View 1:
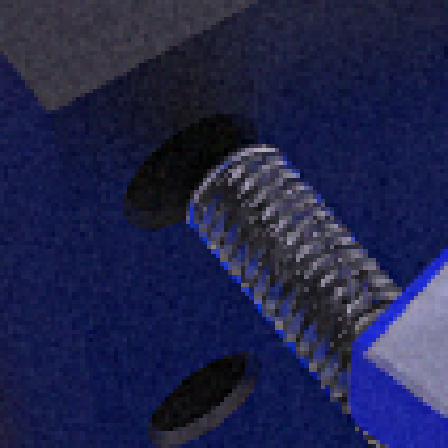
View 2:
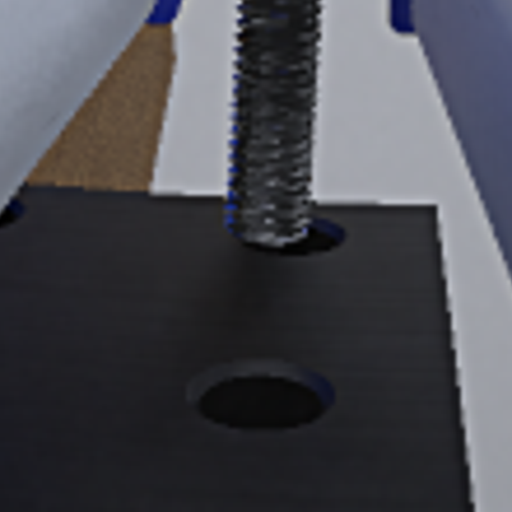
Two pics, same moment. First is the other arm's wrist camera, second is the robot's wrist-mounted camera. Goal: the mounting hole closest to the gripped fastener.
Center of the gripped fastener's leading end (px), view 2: [266, 230]
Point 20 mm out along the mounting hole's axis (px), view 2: [295, 74]
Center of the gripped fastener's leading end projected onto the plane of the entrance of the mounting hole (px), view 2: [266, 242]
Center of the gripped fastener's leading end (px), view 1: [233, 185]
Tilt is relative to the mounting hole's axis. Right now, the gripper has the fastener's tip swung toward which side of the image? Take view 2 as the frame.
Left
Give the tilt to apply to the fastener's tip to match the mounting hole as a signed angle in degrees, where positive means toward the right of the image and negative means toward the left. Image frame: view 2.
+2.1°
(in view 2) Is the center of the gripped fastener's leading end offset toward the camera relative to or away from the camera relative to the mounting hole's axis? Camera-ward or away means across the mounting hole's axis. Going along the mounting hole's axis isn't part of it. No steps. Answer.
Toward
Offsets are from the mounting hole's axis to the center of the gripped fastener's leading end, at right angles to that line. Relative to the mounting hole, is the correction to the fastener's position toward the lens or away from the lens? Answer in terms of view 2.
Away from the lens
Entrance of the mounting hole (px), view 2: [291, 234]
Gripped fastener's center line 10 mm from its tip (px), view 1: [301, 266]
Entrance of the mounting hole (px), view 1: [190, 172]
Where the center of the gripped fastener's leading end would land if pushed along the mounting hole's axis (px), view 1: [223, 172]
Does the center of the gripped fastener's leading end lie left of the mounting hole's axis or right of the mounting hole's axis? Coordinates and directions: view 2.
Left
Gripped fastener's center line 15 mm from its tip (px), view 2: [273, 108]
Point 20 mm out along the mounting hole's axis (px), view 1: [328, 346]
